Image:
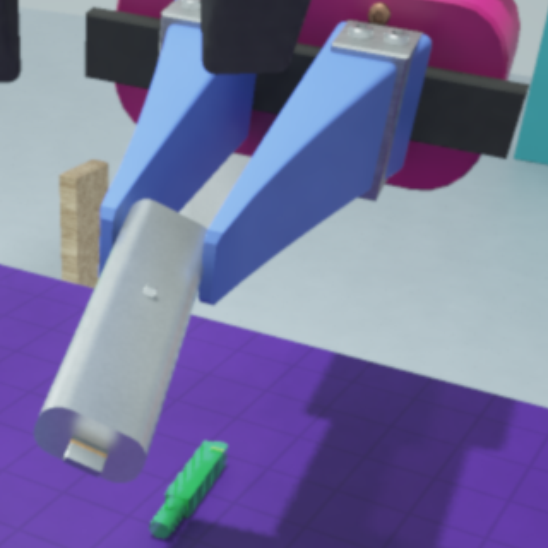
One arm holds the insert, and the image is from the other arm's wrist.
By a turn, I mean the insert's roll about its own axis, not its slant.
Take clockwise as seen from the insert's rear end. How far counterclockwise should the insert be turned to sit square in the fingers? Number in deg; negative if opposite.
-20
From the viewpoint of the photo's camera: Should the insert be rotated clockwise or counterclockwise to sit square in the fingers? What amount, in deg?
counterclockwise, 20 degrees
